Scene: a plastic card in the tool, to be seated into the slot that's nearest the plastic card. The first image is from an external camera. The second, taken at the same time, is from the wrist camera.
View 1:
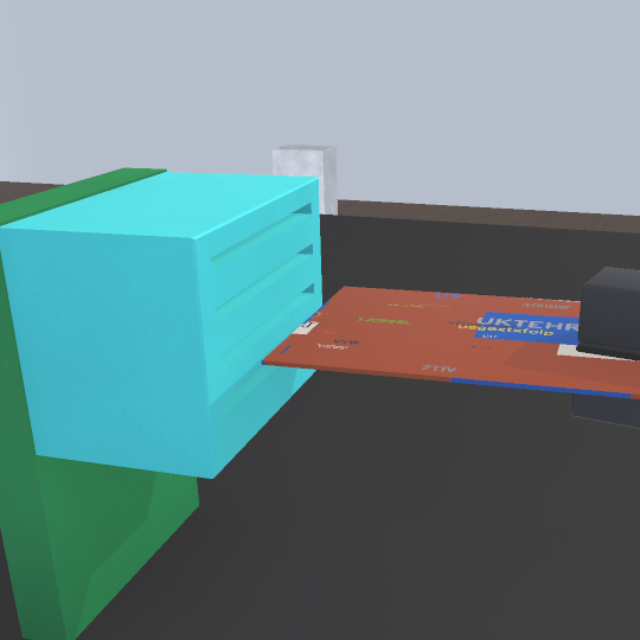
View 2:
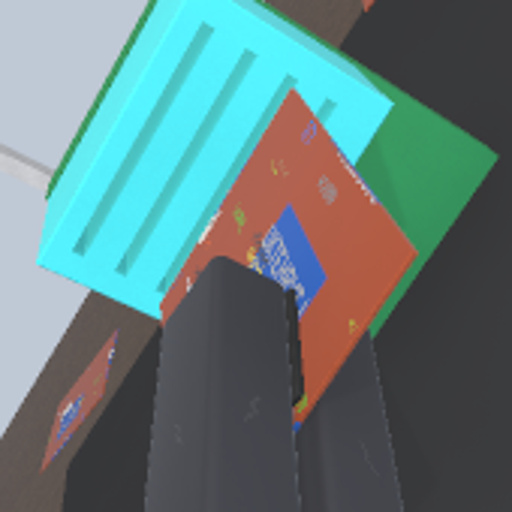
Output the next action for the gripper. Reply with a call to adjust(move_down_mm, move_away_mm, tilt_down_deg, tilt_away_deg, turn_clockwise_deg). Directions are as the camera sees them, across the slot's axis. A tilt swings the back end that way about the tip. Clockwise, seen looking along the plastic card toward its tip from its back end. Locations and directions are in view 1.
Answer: adjust(0.7, 0.2, 0, 0, 0)
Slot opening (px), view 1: (272, 321)
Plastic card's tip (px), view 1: (307, 320)
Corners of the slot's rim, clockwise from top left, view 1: (219, 357), (313, 282), (314, 293), (220, 370)
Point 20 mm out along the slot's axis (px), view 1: (358, 328)
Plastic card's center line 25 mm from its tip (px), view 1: (418, 329)
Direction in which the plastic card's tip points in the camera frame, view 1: [-0.96, -0.10, 0.28]
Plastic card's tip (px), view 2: (225, 200)
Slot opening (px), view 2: (224, 188)
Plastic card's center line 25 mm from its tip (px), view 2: (239, 245)
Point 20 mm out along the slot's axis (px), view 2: (234, 222)
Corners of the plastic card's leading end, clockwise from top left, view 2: (288, 92), (291, 94), (166, 300), (162, 298)
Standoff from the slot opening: 8.2 mm
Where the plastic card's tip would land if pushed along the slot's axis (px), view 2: (221, 187)
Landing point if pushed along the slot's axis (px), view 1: (272, 318)
